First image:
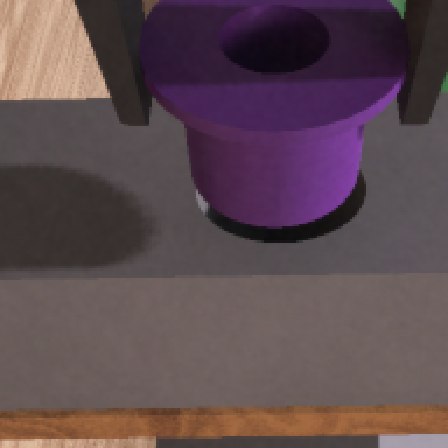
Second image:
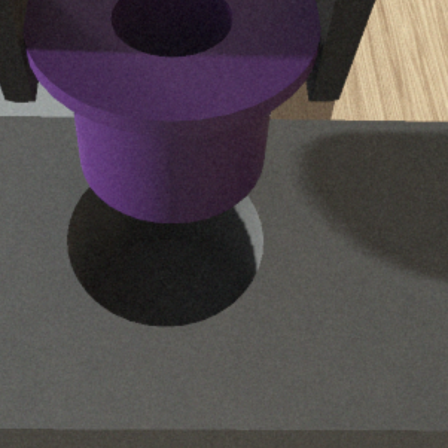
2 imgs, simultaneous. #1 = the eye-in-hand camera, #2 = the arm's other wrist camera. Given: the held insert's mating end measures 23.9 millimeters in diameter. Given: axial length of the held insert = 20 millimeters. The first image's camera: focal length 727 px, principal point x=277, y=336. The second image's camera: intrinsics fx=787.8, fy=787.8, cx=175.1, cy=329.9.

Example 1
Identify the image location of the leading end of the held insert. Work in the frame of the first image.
x=274, y=163
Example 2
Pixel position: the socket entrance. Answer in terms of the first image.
x=280, y=186
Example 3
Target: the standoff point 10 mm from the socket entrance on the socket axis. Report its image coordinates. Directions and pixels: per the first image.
x=279, y=131
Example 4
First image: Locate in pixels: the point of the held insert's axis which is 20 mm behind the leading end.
x=274, y=39
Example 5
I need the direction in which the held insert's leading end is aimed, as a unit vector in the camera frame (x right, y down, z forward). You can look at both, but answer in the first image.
[0.00, 0.54, 0.84]
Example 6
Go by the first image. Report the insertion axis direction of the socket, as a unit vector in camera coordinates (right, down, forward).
[0.02, 0.66, 0.75]
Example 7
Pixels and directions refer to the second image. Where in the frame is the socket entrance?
x=165, y=237
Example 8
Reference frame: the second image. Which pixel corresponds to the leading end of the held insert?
x=172, y=152
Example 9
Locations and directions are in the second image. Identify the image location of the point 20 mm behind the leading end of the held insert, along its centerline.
x=172, y=19
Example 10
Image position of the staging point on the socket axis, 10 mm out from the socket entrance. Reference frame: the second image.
x=166, y=196
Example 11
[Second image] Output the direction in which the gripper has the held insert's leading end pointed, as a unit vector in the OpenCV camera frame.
[0.00, 0.54, 0.84]
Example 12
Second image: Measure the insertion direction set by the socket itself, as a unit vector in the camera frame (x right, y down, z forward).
[-0.02, 0.40, 0.92]
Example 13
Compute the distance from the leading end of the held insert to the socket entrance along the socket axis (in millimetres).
9.4 mm
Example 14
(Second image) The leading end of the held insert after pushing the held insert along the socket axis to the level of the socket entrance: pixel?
x=171, y=193
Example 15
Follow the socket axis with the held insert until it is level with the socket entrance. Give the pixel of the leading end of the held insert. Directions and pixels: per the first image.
x=276, y=215
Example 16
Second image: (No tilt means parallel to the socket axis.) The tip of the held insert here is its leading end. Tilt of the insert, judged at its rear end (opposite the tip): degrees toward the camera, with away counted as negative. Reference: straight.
-8.9°
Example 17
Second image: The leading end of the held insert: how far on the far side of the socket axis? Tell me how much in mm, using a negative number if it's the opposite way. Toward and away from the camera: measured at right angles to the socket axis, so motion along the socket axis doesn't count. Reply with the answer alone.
+7.1
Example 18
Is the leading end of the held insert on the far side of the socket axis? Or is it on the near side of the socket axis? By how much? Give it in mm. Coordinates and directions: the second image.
Far side, 7.1 mm
